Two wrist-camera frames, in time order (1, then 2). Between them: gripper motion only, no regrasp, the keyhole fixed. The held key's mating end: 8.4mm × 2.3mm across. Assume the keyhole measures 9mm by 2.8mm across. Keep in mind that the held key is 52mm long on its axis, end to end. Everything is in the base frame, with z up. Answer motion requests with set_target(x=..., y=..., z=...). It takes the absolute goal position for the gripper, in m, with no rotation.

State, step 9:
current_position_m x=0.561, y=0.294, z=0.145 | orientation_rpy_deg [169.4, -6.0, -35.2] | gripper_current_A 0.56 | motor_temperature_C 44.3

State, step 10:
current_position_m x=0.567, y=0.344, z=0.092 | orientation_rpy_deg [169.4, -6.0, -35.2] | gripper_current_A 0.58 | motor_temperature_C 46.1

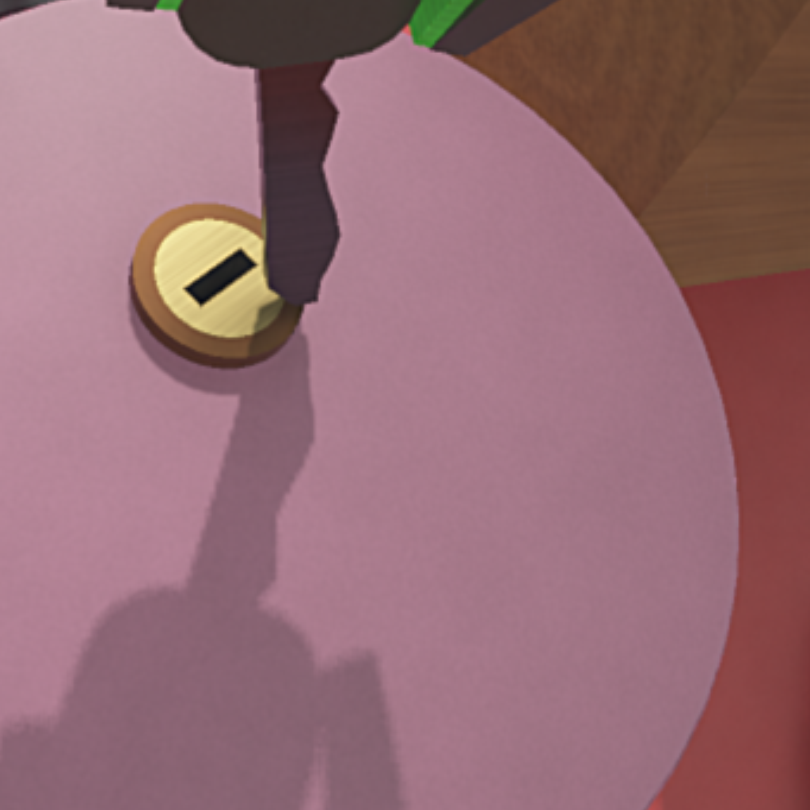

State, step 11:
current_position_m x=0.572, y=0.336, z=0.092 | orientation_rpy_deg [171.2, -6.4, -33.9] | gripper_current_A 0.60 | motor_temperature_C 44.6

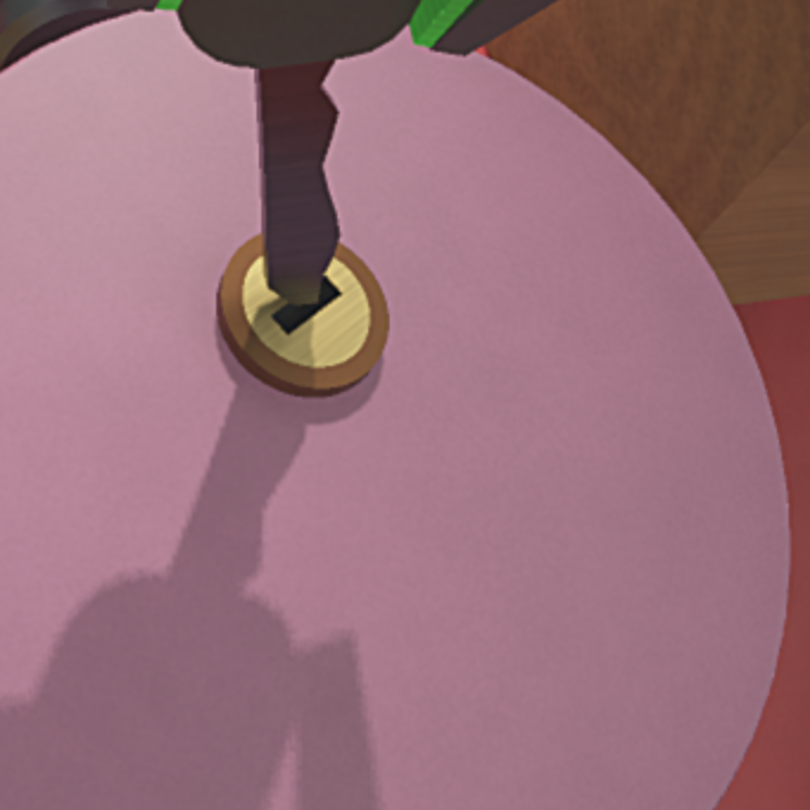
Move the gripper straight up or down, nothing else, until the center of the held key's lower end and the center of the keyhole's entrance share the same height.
set_target(x=0.572, y=0.336, z=0.091)

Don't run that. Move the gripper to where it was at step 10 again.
set_target(x=0.567, y=0.344, z=0.092)
